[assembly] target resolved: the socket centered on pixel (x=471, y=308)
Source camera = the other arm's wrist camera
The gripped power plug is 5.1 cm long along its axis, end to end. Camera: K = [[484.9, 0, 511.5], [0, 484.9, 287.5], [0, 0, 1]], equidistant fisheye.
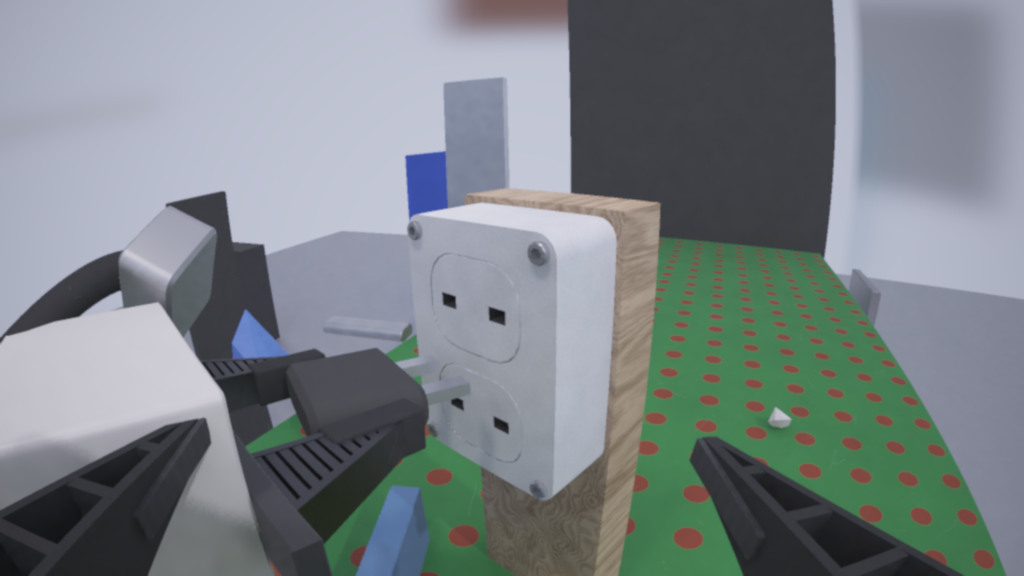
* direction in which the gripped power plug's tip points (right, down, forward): [0.82, -0.14, 0.55]
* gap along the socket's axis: 7 mm

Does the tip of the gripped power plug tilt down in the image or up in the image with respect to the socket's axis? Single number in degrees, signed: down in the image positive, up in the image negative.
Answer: 9.5

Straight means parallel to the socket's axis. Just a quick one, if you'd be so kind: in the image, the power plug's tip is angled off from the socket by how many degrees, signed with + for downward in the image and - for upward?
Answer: +9.5°

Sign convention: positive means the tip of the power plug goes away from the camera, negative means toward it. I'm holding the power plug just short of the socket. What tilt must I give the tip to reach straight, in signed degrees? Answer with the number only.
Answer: 9.8
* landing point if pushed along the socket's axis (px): [464, 366]

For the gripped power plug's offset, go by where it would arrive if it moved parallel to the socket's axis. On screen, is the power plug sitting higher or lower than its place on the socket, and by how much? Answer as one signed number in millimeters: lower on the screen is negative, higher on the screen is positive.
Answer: -17 mm
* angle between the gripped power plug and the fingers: 13.4°

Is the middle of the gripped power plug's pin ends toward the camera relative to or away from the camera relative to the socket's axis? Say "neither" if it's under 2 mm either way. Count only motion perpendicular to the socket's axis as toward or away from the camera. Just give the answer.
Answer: away

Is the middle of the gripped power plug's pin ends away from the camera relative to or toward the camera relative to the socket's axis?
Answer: away
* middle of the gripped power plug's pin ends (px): [450, 372]

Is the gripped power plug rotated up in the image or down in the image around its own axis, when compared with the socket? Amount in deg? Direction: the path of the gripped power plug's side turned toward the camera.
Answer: up, 3.1°

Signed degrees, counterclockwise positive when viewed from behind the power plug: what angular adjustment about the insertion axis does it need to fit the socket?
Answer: -3.1
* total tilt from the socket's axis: 13.6°
